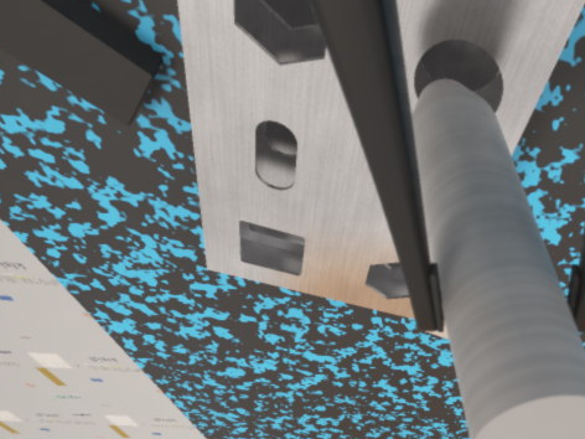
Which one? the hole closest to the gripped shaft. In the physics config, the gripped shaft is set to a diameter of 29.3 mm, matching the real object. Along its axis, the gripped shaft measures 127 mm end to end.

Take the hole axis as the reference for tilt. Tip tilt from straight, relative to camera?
6° away from the camera.

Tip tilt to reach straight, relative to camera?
6° toward the camera.

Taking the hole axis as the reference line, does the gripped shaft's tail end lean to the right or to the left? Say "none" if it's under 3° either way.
right

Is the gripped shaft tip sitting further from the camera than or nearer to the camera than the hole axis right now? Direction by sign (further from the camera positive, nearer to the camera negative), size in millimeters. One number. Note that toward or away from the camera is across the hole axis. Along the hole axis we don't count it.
3.1

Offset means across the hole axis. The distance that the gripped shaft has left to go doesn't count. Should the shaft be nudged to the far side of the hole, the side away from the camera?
No

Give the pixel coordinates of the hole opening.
(459, 87)

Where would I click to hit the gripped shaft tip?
(444, 108)

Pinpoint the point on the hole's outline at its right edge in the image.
(503, 94)

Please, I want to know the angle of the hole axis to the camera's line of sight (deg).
32

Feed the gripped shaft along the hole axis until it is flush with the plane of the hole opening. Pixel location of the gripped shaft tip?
(445, 95)

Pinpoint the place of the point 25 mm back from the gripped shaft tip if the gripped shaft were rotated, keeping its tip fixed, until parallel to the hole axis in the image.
(440, 159)
